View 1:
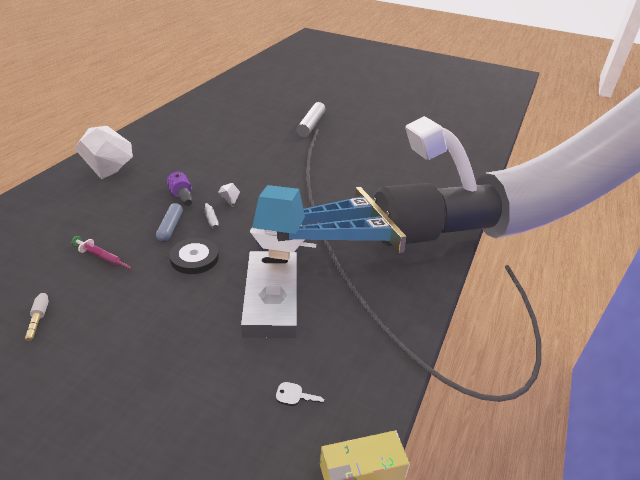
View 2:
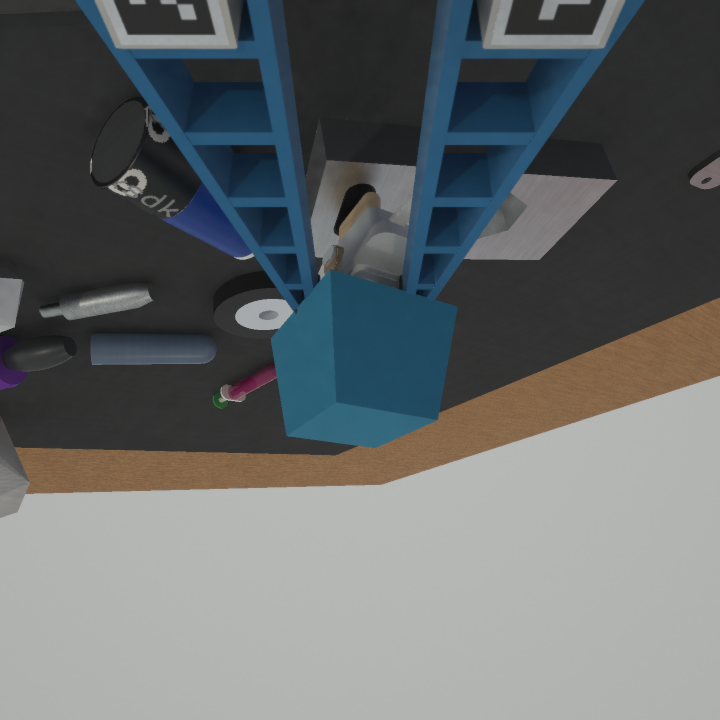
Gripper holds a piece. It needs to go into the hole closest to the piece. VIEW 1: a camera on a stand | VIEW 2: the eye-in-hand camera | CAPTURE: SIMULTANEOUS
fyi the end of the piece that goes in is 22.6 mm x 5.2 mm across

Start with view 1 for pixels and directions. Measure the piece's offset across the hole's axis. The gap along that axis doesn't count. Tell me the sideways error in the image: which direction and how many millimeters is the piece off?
Right, 4.3 mm
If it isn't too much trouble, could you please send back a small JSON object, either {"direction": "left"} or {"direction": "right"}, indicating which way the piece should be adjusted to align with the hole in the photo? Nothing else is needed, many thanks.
{"direction": "left"}
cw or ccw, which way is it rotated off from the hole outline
cw
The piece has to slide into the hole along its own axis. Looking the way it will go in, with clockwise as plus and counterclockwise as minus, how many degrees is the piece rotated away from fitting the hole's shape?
+14°
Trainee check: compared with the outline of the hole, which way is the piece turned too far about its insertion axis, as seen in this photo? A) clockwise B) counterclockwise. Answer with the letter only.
A
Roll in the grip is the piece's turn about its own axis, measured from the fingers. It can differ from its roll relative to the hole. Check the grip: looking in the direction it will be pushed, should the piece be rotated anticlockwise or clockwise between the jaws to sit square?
It should be rotated anticlockwise between the jaws.
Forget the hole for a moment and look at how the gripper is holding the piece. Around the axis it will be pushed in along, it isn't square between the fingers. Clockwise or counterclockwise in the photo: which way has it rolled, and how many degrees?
clockwise, 28 degrees
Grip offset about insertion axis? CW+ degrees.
+28°
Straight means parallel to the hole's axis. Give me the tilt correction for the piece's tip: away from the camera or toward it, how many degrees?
Away from the camera, 9°
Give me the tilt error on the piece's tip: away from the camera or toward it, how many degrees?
Toward the camera, 9°
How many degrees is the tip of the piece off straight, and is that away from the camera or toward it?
9°, toward the camera
